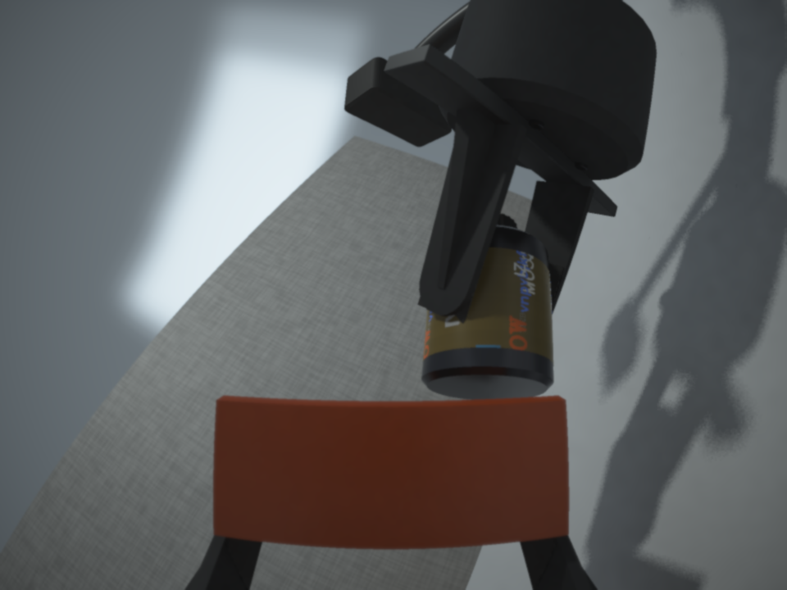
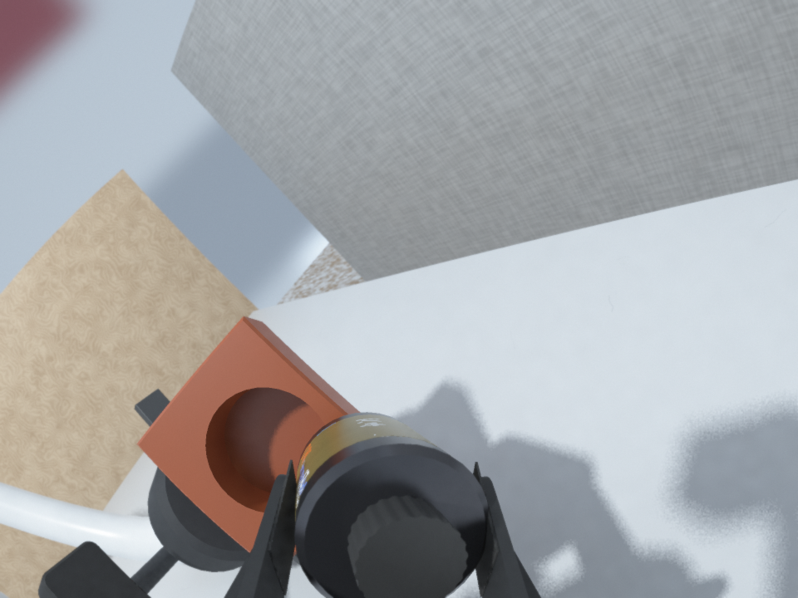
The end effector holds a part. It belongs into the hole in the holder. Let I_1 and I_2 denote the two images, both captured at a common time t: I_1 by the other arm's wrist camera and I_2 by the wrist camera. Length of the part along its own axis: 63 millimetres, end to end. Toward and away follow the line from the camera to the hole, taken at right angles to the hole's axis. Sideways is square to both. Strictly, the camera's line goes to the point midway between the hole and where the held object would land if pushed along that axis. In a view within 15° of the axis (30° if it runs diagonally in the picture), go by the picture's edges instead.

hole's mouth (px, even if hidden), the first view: x=401, y=410
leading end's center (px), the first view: x=487, y=389
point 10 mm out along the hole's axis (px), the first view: x=400, y=375
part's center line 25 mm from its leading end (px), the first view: x=489, y=319
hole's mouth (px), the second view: x=267, y=452
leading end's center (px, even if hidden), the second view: x=364, y=476
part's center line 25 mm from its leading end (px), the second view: x=377, y=502
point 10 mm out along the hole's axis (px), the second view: x=260, y=459
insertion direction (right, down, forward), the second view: [-0.07, 0.13, 0.99]
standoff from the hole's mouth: 7 mm
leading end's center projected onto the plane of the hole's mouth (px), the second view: x=364, y=470
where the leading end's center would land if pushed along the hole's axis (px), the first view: x=487, y=411

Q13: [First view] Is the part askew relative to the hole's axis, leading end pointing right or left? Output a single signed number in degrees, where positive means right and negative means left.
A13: -5.4

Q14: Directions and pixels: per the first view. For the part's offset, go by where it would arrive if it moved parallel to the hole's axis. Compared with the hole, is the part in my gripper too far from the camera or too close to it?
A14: It's too far from the camera.

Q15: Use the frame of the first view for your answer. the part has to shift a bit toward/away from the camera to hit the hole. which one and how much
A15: toward, 22 mm

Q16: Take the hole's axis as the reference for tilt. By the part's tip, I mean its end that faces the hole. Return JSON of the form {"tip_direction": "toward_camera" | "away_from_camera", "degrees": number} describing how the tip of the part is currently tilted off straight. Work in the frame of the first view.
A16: {"tip_direction": "toward_camera", "degrees": 6.2}

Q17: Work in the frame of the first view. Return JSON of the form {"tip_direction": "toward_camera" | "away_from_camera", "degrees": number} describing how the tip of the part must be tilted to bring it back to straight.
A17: {"tip_direction": "away_from_camera", "degrees": 6.2}
